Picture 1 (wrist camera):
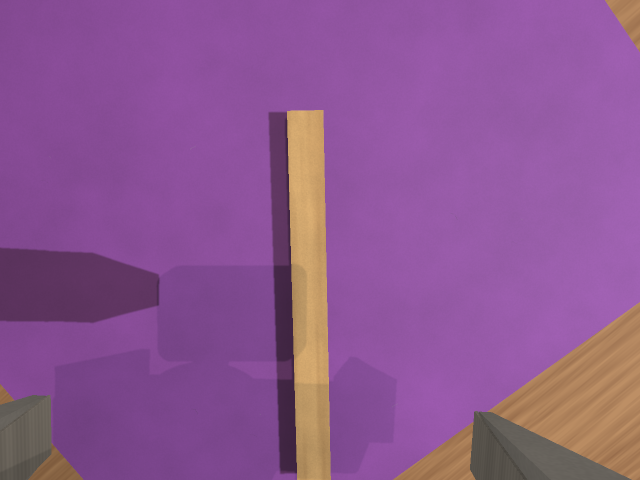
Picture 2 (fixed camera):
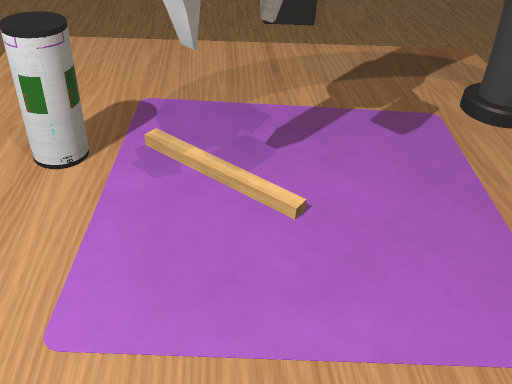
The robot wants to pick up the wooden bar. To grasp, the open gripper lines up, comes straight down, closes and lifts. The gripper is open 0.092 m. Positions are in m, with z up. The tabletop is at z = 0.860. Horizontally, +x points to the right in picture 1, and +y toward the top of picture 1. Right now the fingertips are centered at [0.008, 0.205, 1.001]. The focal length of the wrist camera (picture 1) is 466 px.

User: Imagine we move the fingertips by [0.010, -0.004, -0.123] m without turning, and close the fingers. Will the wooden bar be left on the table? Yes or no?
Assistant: Yes

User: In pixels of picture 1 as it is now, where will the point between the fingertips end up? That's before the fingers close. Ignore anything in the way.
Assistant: [312, 309]

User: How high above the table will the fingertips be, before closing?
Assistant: 0.018 m
